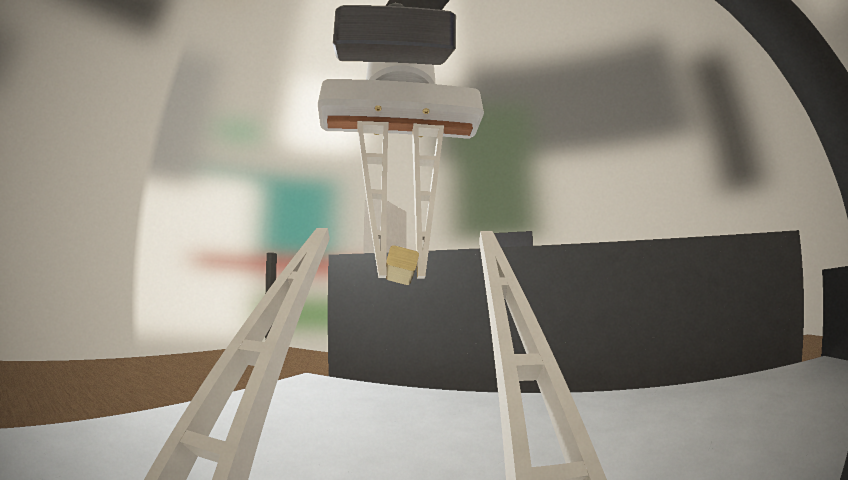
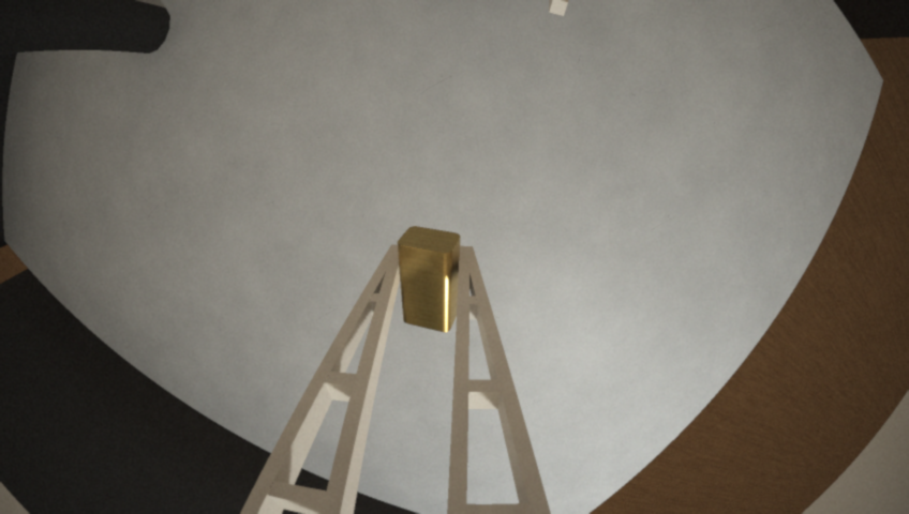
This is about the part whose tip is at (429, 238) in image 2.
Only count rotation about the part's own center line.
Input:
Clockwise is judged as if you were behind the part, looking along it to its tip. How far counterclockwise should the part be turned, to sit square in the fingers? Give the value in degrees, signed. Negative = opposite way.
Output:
-15
